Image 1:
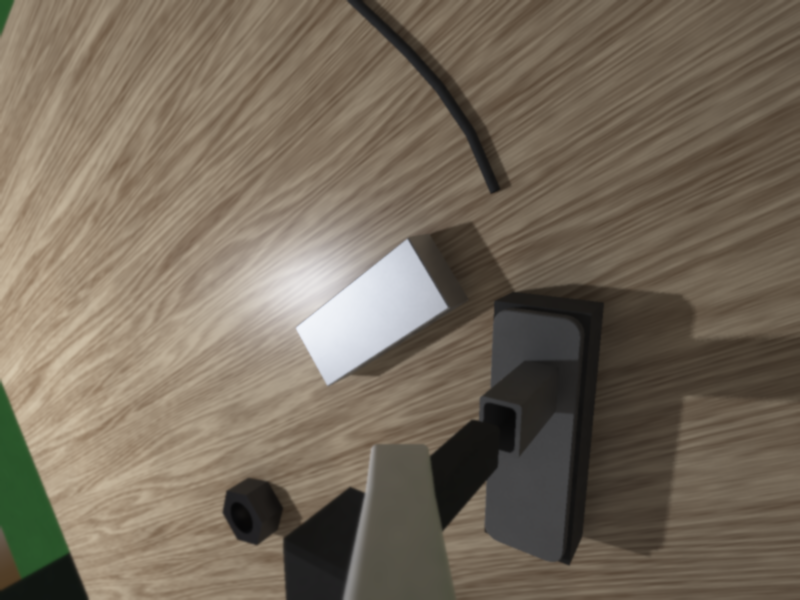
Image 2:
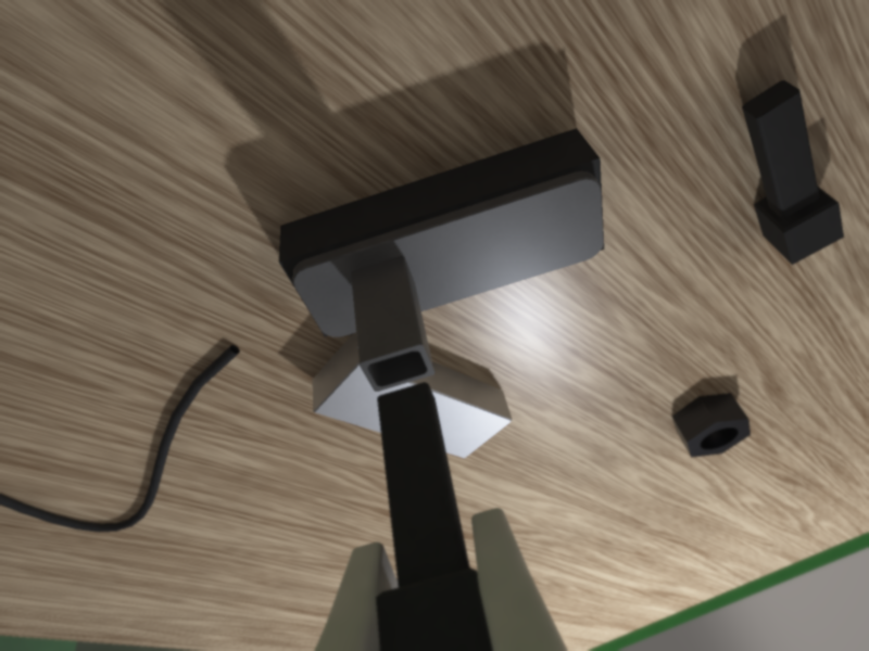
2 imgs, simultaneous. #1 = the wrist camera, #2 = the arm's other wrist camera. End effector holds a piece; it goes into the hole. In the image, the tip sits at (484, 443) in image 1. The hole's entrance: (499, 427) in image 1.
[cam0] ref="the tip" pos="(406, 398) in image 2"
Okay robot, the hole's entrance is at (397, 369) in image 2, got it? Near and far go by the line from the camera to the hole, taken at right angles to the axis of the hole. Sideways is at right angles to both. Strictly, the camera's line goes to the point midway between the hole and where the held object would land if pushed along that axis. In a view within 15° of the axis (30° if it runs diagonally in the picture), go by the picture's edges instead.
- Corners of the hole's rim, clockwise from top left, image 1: (483, 400), (516, 409), (514, 454), (482, 444)
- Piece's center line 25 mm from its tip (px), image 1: (440, 488)
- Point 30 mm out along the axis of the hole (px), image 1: (451, 476)
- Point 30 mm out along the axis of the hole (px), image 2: (414, 472)
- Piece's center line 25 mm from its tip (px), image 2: (421, 491)
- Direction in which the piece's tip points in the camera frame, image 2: [-0.16, -0.70, 0.70]
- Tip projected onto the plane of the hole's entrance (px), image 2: (401, 369)
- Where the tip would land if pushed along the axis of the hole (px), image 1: (497, 429)
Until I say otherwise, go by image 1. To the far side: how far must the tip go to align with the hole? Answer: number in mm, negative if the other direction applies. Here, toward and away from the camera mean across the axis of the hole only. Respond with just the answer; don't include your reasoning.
-1.0
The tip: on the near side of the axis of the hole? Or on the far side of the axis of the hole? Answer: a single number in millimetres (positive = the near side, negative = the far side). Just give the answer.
-1.0
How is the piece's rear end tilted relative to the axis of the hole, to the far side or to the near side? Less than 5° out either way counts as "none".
none
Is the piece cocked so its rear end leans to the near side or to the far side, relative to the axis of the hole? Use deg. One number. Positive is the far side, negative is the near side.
0
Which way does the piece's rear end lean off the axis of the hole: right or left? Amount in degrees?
0°
